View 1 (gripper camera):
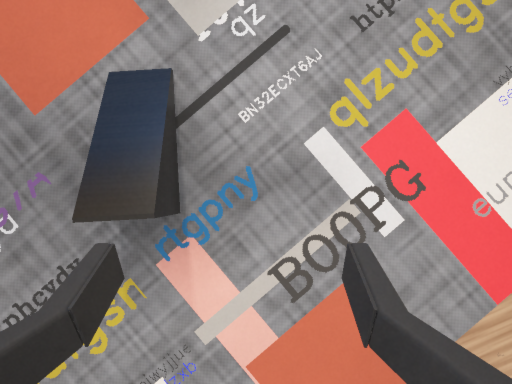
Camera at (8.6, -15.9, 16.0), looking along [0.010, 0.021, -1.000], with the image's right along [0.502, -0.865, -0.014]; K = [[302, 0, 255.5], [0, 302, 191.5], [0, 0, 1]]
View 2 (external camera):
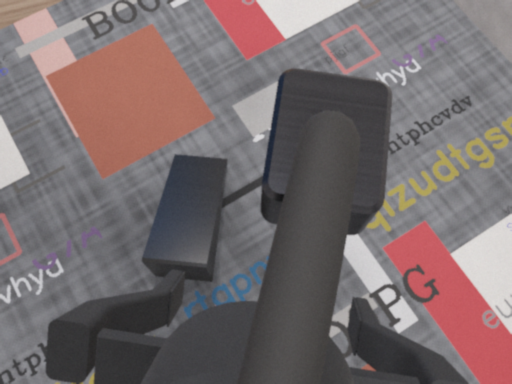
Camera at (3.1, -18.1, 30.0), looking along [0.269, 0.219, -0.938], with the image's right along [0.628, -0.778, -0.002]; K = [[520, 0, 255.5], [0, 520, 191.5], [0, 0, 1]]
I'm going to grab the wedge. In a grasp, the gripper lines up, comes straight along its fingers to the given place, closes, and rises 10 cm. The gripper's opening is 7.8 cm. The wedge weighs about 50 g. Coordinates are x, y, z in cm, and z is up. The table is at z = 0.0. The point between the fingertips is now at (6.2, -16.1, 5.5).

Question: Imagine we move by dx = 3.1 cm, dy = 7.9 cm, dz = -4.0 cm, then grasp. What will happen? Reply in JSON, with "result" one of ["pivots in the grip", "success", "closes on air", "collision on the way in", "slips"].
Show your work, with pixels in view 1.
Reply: Open fingertips: (52, 106) and (212, 105)
Their height above the table: 1.5 cm
Way in: clear.
The fingers overlap it by 1.0 cm from their tips.
Width at the pads: 3.3 cm
Once gripped, the pads press on it about 5° from head-on.
Weight: about 50 g
Center of mass: (136, 160)
The pads can hold that.
Answer: {"result": "success"}

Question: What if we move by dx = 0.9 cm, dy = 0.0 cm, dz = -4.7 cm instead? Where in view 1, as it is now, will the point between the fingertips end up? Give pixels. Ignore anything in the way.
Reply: (249, 226)

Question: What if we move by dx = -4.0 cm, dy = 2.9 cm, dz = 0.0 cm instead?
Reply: (101, 319)

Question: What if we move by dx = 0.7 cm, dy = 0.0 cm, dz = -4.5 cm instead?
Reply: (247, 229)

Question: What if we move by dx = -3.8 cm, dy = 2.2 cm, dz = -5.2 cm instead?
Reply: (167, 282)

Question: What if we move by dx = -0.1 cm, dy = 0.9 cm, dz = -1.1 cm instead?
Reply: (212, 244)

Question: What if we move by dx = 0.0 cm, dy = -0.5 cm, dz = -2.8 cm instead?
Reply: (247, 253)
